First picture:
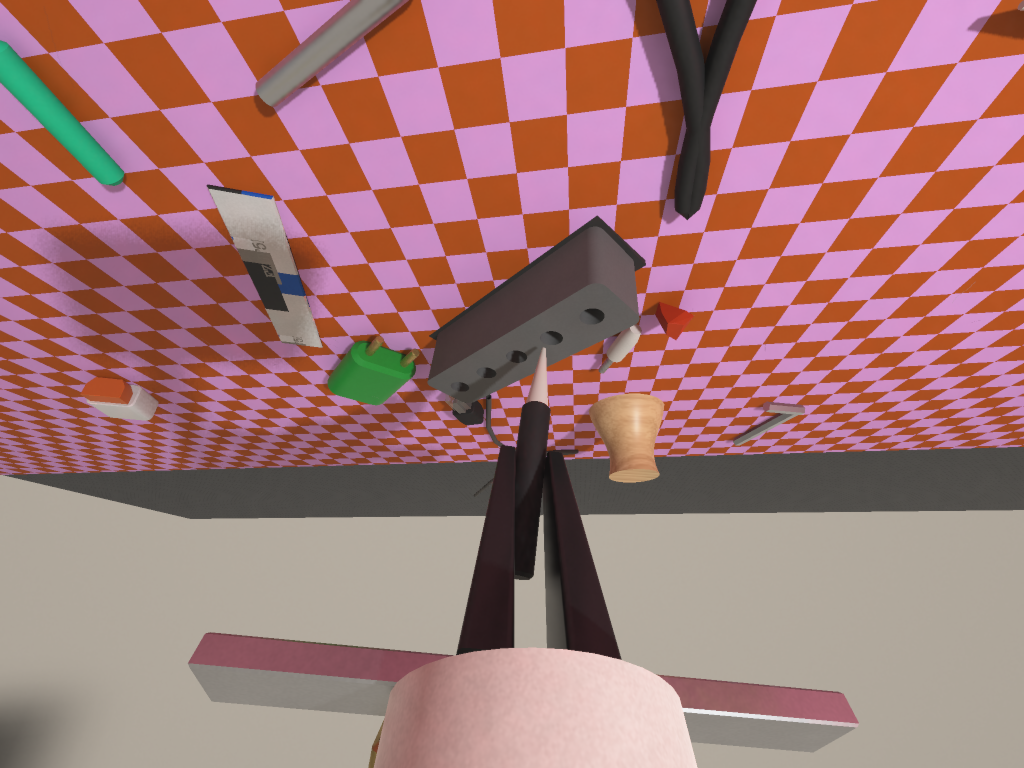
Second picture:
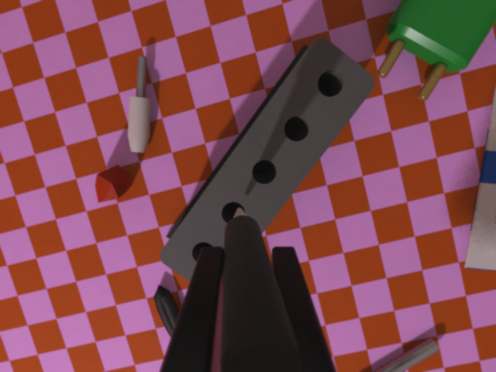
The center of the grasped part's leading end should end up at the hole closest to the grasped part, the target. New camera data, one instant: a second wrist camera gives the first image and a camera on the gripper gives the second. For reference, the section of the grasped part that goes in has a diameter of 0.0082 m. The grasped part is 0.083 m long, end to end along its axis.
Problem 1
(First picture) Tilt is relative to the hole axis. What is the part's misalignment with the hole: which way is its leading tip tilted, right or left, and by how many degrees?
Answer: Right, 3 degrees
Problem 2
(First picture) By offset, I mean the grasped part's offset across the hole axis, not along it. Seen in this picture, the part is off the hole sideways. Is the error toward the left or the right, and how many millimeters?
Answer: Toward the left, 2.8 mm
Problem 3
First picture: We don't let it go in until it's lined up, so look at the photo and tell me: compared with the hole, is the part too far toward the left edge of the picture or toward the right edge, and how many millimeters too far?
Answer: Toward the left edge, 2.8 mm
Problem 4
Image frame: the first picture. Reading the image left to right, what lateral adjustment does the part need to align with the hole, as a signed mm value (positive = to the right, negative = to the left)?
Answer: +2.8 mm
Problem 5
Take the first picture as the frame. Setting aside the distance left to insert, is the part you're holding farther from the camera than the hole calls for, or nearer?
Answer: Farther
